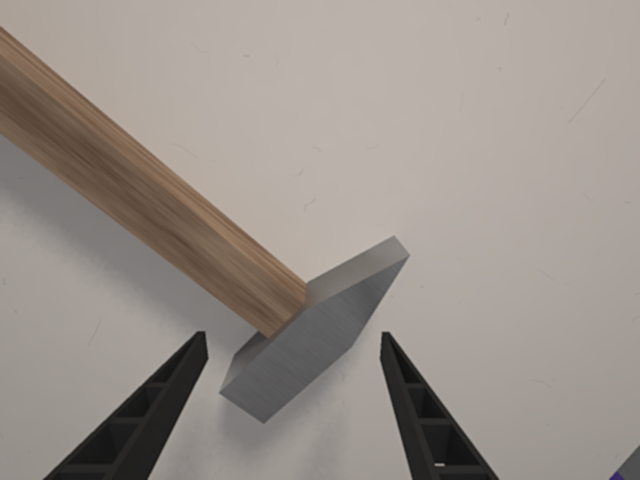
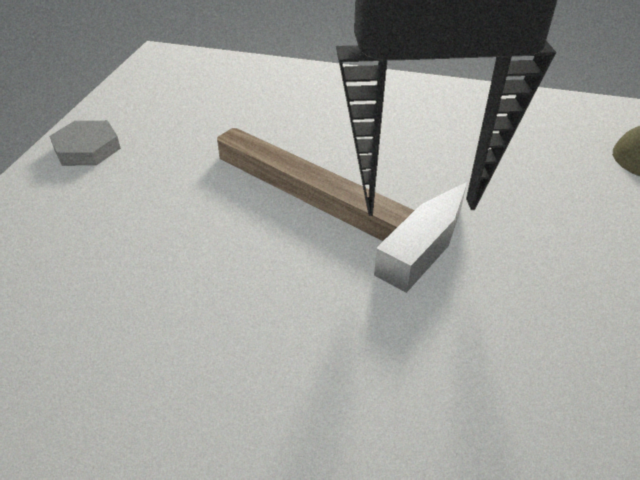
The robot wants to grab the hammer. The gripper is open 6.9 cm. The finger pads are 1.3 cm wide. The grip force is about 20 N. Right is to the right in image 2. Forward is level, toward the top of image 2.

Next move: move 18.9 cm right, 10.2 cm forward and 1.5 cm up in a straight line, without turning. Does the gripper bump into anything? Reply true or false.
false
